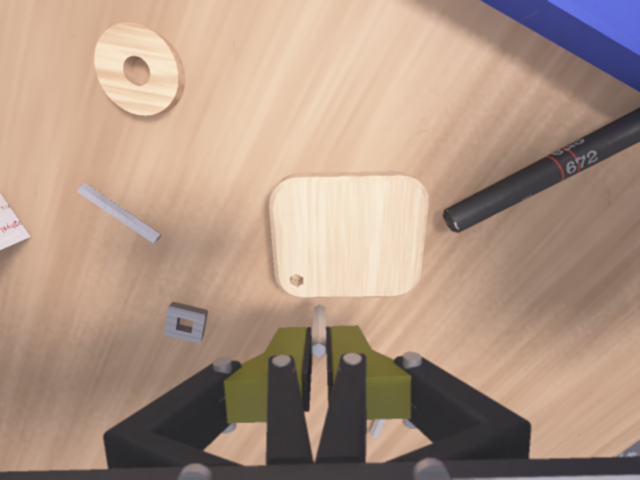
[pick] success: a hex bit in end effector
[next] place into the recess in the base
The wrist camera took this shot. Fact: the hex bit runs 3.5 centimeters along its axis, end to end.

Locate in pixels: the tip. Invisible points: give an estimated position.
(319, 309)
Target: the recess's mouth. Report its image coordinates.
(296, 281)
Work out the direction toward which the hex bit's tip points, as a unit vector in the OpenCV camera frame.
[0.01, -0.15, 0.99]
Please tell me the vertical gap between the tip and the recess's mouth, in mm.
3.2 mm
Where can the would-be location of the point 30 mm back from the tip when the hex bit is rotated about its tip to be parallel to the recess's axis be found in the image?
(318, 360)
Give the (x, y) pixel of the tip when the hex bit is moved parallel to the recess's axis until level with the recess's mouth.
(319, 305)
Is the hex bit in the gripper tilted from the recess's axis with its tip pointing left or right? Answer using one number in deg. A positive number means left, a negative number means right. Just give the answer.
-1
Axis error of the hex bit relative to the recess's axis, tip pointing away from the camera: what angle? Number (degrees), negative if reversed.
13
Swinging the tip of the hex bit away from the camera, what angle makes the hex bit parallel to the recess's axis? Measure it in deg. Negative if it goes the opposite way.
-13
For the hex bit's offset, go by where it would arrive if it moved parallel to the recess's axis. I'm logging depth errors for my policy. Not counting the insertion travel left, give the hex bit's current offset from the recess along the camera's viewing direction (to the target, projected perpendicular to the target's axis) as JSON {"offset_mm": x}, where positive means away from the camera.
{"offset_mm": 11.2}
